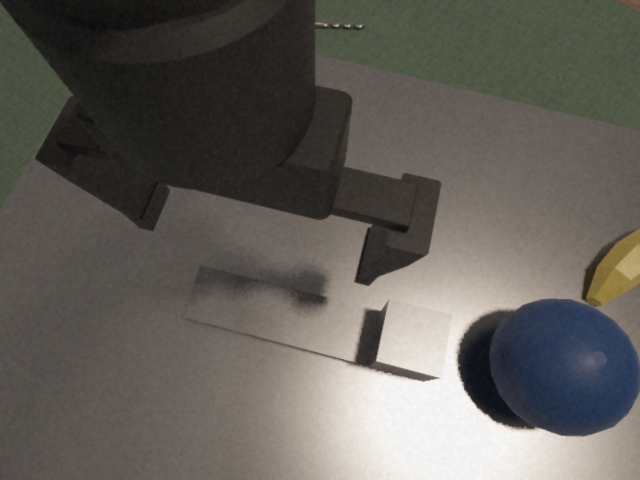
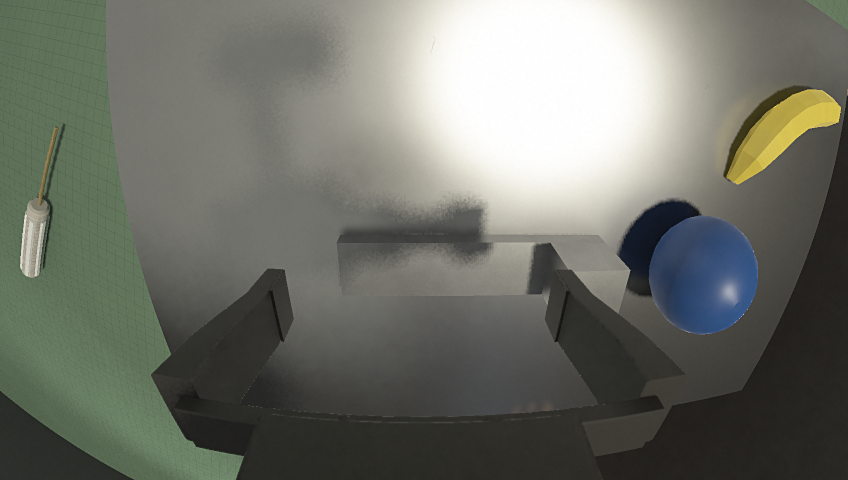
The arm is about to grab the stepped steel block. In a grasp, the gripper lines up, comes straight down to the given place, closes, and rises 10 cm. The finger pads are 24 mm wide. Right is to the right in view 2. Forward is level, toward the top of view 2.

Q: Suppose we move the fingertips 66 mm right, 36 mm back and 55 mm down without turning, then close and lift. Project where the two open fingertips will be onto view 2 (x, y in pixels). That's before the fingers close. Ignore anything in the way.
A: [444, 297] and [615, 292]

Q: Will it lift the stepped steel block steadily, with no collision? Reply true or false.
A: true

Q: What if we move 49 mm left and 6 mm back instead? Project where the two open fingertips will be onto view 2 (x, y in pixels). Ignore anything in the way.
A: [193, 302] and [428, 311]

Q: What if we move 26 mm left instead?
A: [232, 292] and [485, 297]

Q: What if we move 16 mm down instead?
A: [299, 274] and [538, 275]

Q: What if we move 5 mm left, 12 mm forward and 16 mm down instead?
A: [283, 250] and [530, 251]
